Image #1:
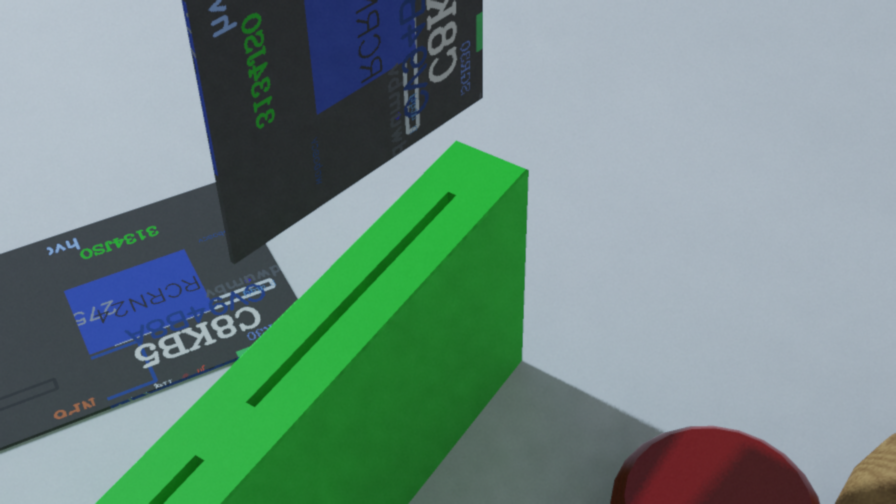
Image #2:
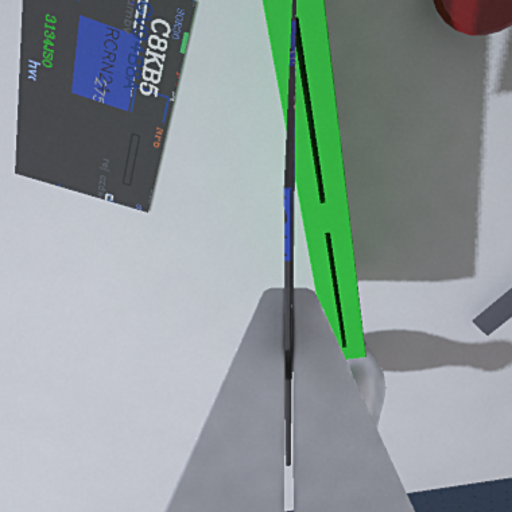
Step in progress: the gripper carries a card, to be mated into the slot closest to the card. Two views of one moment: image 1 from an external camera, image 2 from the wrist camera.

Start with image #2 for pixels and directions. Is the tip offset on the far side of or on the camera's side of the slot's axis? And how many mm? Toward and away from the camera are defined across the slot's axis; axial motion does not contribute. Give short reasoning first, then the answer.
Image #2: tip at (293, 118), slot at (310, 120)
Image #1: tip at (365, 175), slot at (359, 290)
Let g be the gap along the axis, d the offset away from image #2's camera, and s the offset to the right in image #2
s ≈ -4.6 mm
In image #2 it looks -0.9 mm out along the axis: 0.4 g + 0.92 d + 0.03 s = -0.9
In image #1 it looks 18.0 mm out along the axis: 0.69 g - 0.5 d - 0.53 s = 18.0
Solving: g = 16.7 mm, d = -8.1 mm
Answer: 8.1 mm to the camera's side
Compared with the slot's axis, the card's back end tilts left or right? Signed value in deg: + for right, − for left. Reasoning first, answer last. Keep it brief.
Tip at (293, 118)
50 mm back along its center line: (291, 223)
If it were straight, that would be at (295, 228)
The difference has a component of 4.1 px left
At about 5.23 px/mm, that's 4.1 / 5.23 = 0.8 mm
Its back end leans asin(0.8 / 50) = 1° that way, so its tip points right
Answer: -1
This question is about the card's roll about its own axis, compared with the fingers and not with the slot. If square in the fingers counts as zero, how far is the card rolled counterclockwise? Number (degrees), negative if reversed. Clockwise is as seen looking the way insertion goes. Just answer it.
0
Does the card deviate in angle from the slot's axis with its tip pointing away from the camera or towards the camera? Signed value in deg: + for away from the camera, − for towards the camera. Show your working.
If it were straight, the card would be seen about 23° from end-on
It's seen about 22° from end-on
Its back end leans 23 - 22 = 1° towards the camera, so its tip points away from the camera
Answer: 1
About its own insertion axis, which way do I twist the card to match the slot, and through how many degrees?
Counterclockwise, through 10 degrees.
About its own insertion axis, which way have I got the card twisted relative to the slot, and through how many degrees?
Clockwise, through 10 degrees.
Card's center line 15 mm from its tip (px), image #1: (359, 97)
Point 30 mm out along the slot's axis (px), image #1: (344, 148)
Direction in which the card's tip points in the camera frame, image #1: [0.02, 0.73, 0.69]
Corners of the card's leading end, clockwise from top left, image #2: (292, 6), (296, 6), (294, 206), (291, 206)
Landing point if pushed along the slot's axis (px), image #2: (293, 93)
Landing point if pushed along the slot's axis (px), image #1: (372, 250)
